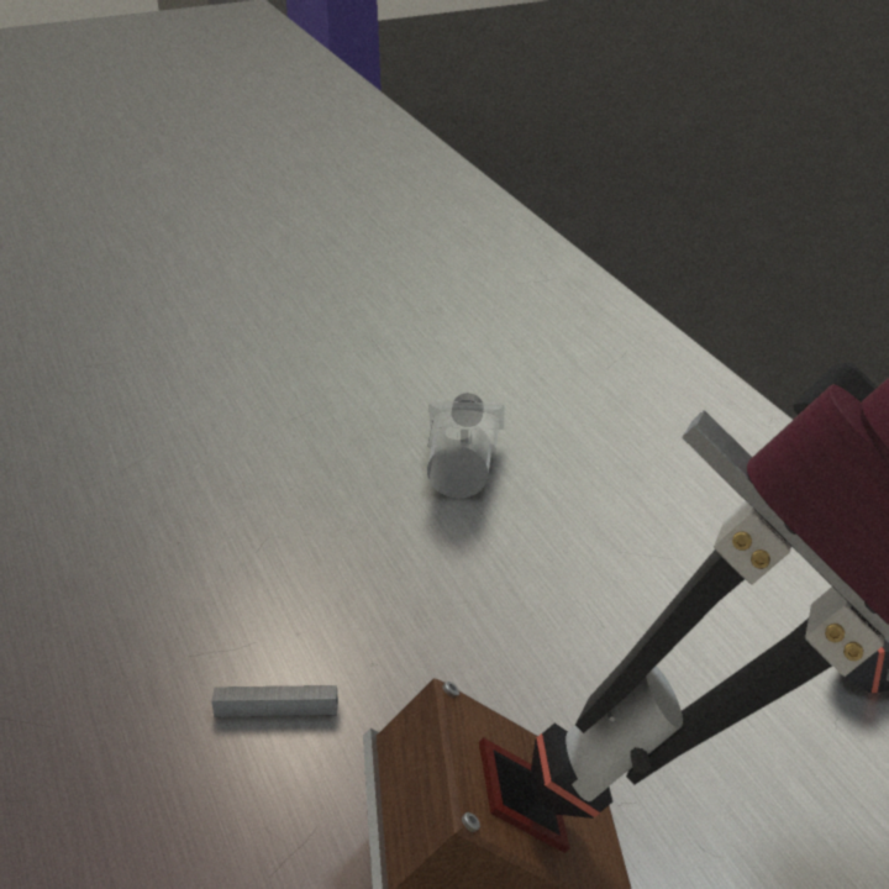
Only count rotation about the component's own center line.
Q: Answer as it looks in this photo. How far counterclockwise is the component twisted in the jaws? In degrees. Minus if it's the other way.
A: 26.4
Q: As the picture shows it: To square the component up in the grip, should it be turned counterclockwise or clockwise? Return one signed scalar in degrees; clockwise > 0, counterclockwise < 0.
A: 26.4
